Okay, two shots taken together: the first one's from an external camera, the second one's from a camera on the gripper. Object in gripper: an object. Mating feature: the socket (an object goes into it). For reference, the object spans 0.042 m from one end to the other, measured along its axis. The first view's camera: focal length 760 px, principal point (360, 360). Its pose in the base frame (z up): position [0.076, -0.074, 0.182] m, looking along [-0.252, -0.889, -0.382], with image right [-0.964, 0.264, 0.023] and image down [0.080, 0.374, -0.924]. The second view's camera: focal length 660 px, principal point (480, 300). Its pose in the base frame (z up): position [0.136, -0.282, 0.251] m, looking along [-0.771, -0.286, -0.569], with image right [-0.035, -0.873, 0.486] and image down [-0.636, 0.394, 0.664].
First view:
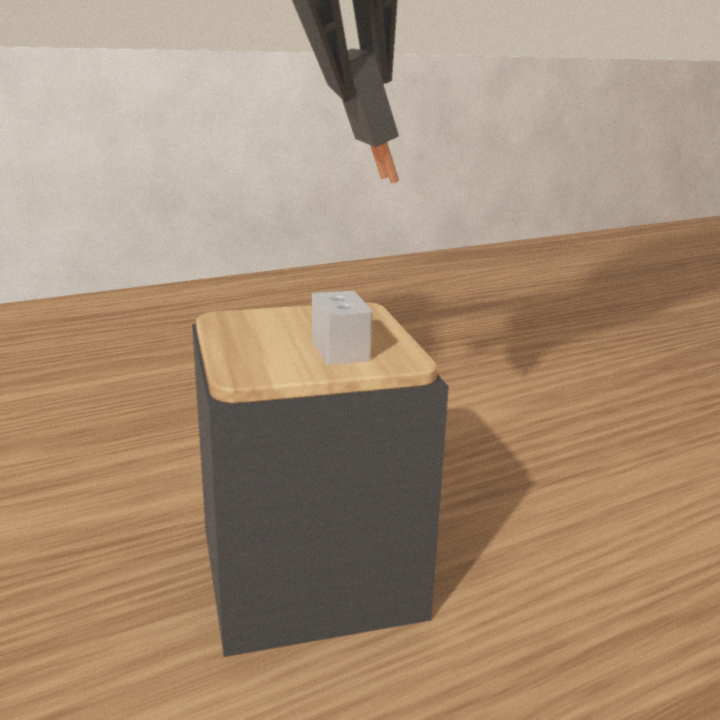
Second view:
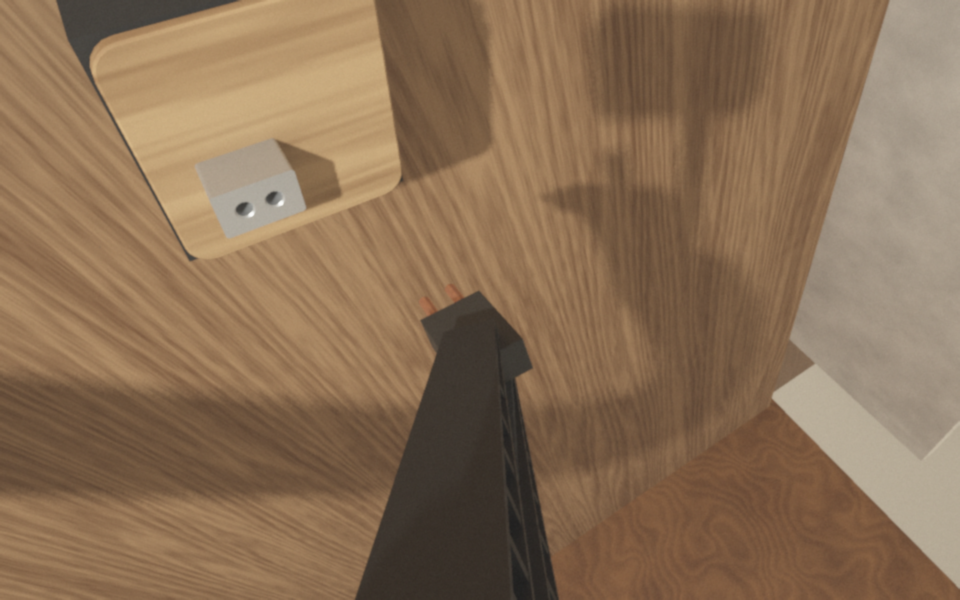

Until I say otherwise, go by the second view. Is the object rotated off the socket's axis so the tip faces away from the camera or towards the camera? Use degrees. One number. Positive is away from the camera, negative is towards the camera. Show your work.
If it were straight, the object would be seen about 53° from end-on
It's seen about 31° from end-on
Its rear end leans 53 - 31 = 22° towards the camera, so its tip points away from the camera
Answer: 22
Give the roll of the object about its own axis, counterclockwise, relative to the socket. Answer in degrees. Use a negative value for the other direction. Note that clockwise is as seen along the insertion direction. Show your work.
Across its tip, its midline runs from (419, 304) to (454, 286)
Matched to the socket, that would run from (419, 302) to (455, 288)
So it's rolled about 7° counterclockwise
Answer: 7
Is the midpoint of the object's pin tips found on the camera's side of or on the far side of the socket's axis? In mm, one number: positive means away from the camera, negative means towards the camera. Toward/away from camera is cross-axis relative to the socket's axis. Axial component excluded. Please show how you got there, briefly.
The second view: tip at (437, 295), socket at (260, 204)
The first view: tip at (389, 179), socket at (341, 302)
Let g be the gap along the axis, d the offset away from the second view's camera, and s the offset to the right in the second view
s ≈ 28.0 mm
In the second view it looks 41.2 mm out along the axis: 0.63 g + 0.77 d - 0.09 s = 41.2
In the first view it looks 42.1 mm out along the axis: 0.95 g + 0.13 d + 0.28 s = 42.1
Solving: g = 31.9 mm, d = 30.7 mm
Answer: 30.7
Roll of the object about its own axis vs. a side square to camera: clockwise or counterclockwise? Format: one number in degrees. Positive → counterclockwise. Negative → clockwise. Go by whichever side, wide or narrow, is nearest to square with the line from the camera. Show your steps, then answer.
Across its tip, its midline runs from (419, 304) to (454, 286)
Square to the camera, that would run from (421, 307) to (453, 283)
So it's rolled about 12° clockwise
Answer: -12
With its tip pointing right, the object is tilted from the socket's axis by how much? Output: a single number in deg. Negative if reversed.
0
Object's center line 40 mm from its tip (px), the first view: (352, 61)
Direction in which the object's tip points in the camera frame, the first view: [0.31, 0.79, 0.52]
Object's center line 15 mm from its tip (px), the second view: (455, 318)
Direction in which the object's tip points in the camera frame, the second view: [-0.36, -0.41, 0.84]
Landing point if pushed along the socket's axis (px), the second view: (390, 227)
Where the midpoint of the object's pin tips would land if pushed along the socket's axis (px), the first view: (386, 269)
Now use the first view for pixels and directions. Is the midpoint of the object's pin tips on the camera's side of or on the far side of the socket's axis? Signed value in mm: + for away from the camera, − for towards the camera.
39.2
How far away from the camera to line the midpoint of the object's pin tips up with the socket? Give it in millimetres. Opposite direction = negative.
-39.2
